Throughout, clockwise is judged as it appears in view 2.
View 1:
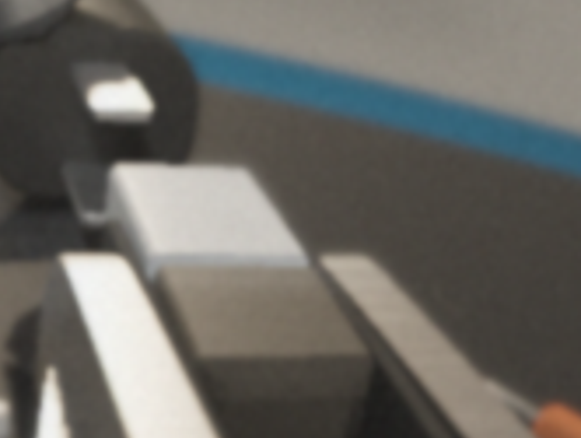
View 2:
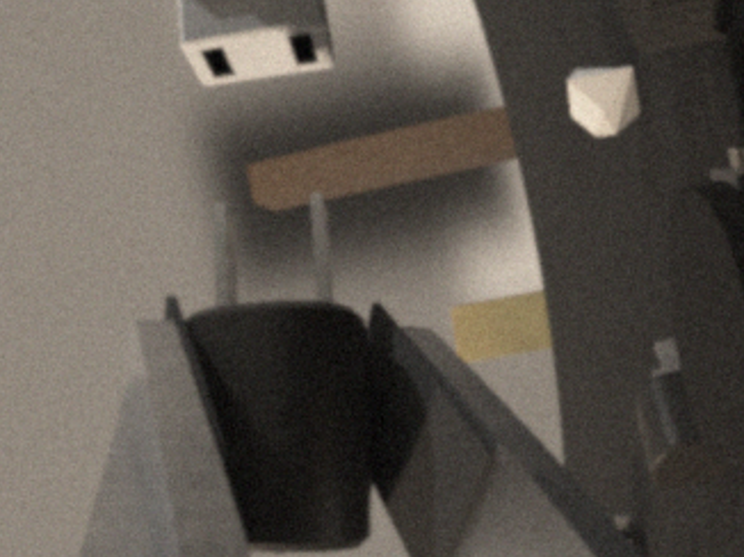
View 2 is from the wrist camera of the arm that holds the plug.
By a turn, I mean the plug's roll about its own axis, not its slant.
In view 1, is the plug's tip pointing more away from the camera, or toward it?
Toward

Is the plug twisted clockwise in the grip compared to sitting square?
No
